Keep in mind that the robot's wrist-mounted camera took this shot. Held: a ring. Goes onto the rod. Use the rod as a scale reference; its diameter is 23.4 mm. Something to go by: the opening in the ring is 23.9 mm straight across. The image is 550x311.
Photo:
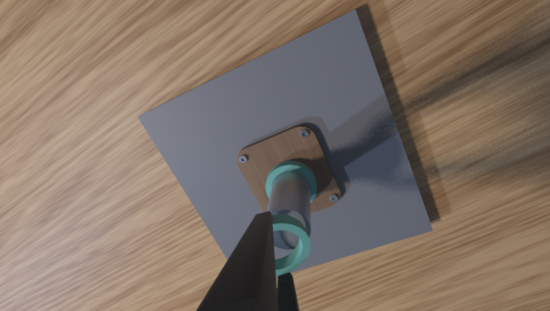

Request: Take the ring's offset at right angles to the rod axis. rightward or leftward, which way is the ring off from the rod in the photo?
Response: leftward
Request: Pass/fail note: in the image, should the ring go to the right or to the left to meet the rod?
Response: To the right
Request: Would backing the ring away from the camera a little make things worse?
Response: Yes
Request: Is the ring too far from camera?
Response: Yes
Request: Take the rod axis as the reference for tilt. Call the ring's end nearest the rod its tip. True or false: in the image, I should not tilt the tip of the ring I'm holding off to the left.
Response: True
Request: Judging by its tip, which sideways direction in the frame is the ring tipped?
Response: Left
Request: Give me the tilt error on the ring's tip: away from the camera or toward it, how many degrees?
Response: Toward the camera, 3°
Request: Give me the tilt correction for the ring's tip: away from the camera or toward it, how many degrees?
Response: Away from the camera, 3°
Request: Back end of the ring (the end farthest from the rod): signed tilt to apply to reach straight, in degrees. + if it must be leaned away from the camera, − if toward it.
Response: -3°
